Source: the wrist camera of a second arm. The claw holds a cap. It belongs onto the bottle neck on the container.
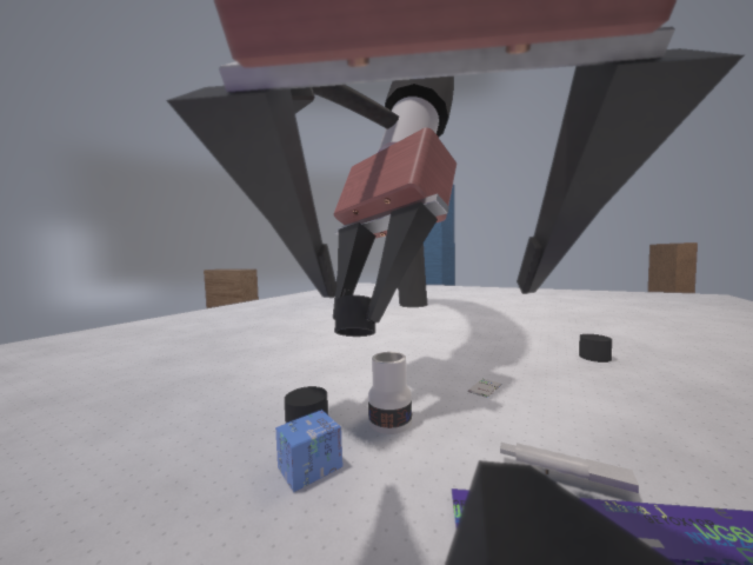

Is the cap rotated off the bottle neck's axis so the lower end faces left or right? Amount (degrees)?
Left, 2°

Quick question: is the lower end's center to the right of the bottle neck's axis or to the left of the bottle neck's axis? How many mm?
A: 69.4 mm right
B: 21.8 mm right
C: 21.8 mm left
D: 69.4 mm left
C

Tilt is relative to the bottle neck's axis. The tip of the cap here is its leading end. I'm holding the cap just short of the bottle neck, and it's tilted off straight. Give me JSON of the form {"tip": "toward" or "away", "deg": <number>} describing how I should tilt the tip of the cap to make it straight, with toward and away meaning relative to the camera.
{"tip": "away", "deg": 28}

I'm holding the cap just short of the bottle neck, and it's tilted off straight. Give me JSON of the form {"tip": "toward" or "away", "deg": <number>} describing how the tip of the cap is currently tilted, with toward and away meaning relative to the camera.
{"tip": "toward", "deg": 28}

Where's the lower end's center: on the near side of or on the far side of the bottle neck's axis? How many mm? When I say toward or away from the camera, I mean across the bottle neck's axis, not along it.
Can't tell exactly from this view: probably between 2.0 mm to the near side and 8.0 mm to the far side. A closer look or another angle would help.

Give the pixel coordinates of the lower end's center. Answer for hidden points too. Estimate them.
[355, 332]

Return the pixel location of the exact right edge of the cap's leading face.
[376, 332]

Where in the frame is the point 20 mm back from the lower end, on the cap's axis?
[356, 303]

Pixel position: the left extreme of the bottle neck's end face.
[372, 357]

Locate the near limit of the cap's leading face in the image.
[354, 327]

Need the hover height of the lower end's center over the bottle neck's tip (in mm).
16.5 mm

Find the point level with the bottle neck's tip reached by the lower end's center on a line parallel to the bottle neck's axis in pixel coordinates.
[356, 356]

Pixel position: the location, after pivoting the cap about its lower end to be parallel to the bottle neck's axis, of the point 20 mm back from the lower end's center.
[354, 302]

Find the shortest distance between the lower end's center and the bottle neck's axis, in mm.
22.0 mm
